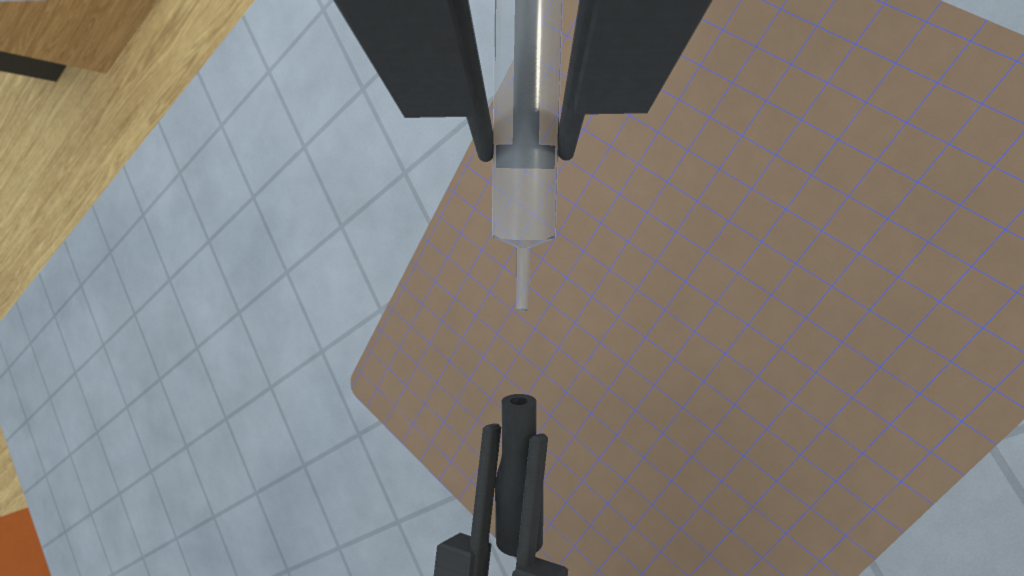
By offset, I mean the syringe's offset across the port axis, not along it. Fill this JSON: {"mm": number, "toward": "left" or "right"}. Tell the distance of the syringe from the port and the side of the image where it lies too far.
{"mm": 1, "toward": "right"}

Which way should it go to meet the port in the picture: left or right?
Left

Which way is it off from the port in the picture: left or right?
Right

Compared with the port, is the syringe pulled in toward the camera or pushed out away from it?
Pulled in

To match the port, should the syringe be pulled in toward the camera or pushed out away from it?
Pushed out

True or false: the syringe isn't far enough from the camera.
True

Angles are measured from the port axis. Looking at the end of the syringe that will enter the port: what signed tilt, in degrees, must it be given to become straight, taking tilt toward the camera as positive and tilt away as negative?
-3°
